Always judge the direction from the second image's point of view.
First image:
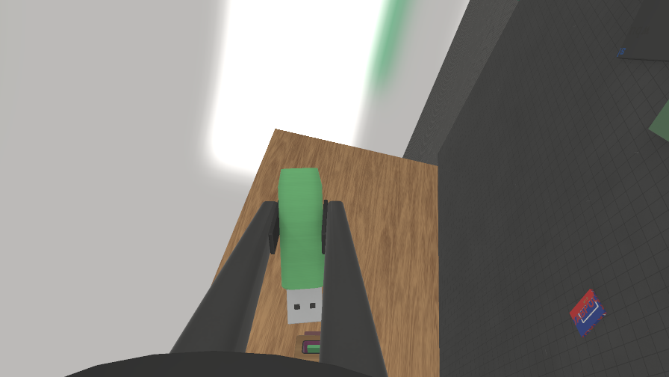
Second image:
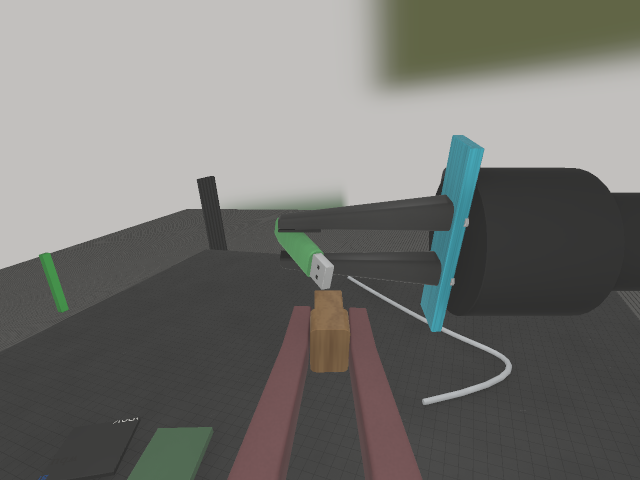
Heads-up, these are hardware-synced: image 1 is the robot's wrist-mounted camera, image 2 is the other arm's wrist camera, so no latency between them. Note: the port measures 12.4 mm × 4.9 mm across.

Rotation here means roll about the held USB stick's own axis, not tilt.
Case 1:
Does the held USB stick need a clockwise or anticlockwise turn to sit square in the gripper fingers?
anticlockwise

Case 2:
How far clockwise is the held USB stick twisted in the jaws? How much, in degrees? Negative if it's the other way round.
9
